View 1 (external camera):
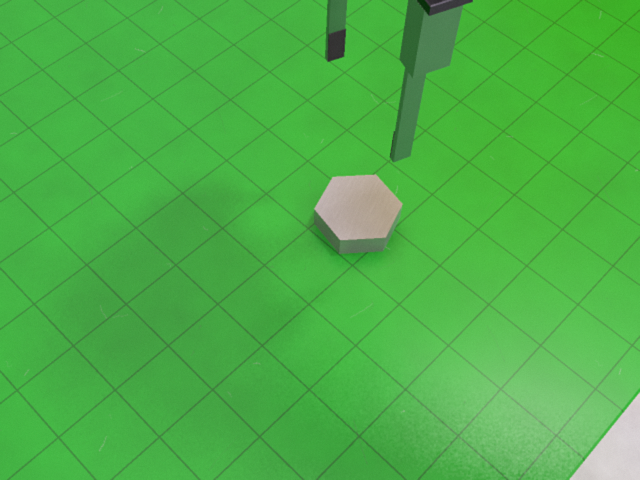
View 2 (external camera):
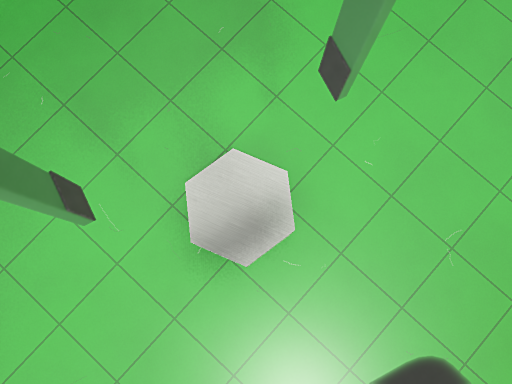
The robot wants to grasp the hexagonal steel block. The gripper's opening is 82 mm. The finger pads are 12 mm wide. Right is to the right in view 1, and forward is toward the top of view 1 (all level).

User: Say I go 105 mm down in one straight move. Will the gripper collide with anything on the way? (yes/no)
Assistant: no
